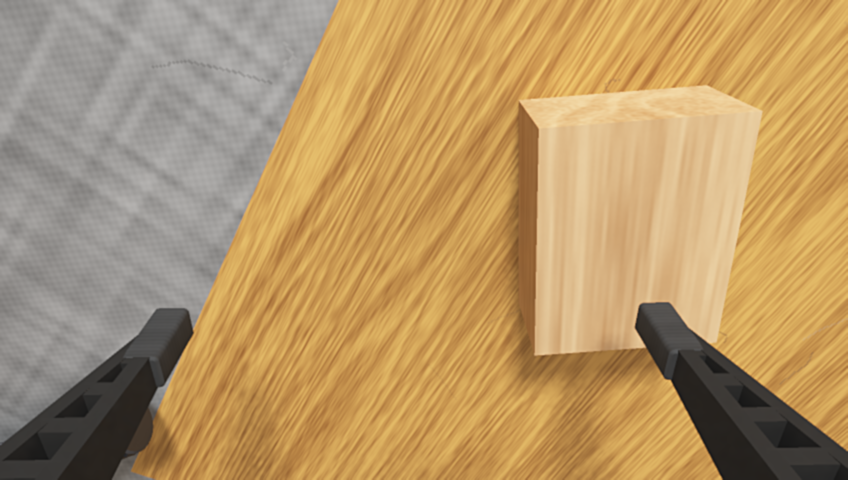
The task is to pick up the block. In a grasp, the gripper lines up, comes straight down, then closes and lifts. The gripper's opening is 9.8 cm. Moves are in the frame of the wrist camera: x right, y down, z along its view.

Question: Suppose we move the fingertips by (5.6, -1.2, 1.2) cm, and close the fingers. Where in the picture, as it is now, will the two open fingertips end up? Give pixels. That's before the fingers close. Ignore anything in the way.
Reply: (443, 262) and (846, 258)

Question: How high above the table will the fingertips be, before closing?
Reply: 3.2 cm

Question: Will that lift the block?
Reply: No.

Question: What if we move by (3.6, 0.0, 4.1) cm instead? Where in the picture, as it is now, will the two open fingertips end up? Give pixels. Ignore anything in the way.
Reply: (372, 301) and (705, 297)

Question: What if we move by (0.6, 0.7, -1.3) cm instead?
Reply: (197, 364) and (692, 357)

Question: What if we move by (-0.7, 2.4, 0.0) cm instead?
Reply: (162, 428) and (605, 421)

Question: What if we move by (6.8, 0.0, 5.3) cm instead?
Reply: (480, 296) and (789, 293)

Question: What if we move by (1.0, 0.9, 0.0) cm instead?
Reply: (237, 360) and (680, 354)
